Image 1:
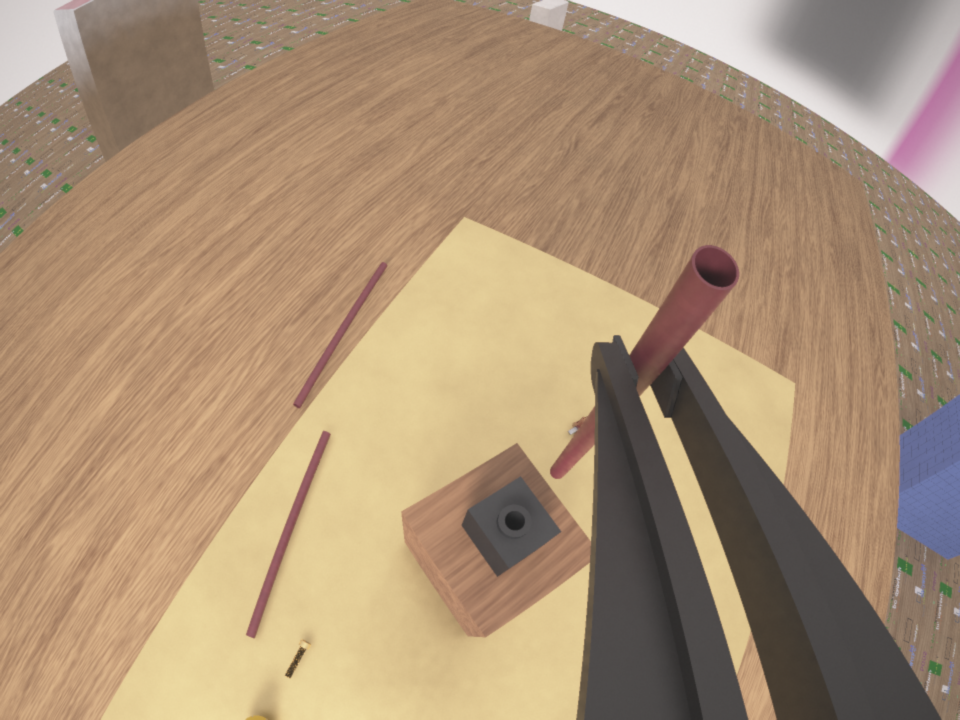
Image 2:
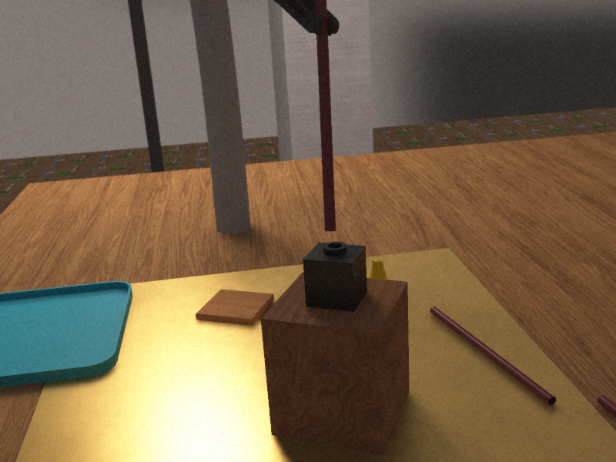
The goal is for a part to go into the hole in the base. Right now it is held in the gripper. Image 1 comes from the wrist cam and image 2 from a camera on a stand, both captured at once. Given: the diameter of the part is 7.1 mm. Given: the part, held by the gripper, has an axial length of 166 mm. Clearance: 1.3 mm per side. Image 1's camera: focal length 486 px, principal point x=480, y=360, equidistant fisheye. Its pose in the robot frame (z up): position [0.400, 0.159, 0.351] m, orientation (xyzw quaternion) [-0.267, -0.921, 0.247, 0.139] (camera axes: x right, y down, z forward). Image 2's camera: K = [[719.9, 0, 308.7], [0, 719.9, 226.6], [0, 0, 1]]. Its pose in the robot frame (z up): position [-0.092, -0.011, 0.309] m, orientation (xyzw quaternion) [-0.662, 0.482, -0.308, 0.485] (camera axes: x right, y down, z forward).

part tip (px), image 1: x=557, y=471
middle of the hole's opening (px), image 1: x=514, y=520
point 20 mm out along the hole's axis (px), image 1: x=523, y=510
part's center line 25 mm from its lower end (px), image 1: x=565, y=461
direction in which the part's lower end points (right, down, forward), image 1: [0.02, 0.37, 0.93]
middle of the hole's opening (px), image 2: x=334, y=245
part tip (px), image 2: x=330, y=230
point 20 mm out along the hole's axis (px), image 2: x=333, y=217
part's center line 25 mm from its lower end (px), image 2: x=328, y=191
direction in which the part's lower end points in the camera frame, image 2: [0.04, 0.99, 0.12]
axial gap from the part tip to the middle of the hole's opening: 19.8 mm
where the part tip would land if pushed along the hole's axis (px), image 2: x=331, y=259
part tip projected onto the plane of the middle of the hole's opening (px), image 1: x=546, y=484

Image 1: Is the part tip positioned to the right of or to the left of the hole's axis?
right

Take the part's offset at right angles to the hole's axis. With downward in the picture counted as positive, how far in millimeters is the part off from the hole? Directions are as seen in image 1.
-18.1 mm

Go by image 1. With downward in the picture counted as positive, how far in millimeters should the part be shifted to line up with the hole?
+18.1 mm

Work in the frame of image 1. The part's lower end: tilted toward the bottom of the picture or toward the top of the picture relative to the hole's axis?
up

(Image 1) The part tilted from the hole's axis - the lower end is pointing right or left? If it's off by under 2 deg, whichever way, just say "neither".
right

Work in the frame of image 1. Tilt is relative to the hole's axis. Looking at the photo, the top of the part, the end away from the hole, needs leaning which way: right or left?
right

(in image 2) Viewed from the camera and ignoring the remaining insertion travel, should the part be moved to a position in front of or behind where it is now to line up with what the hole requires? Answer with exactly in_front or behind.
behind

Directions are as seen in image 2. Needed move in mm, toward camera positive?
-24.1 mm

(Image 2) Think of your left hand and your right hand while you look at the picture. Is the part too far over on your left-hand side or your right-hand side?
It's too far over on the left-hand side.

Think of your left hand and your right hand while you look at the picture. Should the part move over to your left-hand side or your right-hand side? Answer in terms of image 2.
It should move over to the right-hand side.
